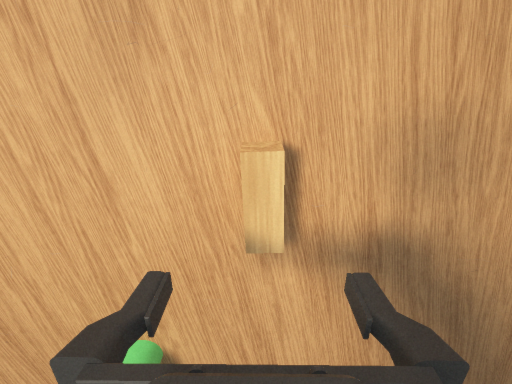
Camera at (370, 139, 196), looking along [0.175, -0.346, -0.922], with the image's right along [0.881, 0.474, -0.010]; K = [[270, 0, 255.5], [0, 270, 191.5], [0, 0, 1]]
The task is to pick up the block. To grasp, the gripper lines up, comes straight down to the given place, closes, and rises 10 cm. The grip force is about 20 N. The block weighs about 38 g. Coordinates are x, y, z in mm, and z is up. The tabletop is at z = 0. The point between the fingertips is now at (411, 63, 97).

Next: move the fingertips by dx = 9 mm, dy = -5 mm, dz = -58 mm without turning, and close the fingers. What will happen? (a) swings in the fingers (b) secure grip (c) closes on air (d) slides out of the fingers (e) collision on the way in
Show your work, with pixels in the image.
Open fingertips: (207, 231) and (326, 232)
Their height above the table: 39 mm
Way in: clear.
Between the pads: nothing. They close 9 mm short of it.
Answer: c
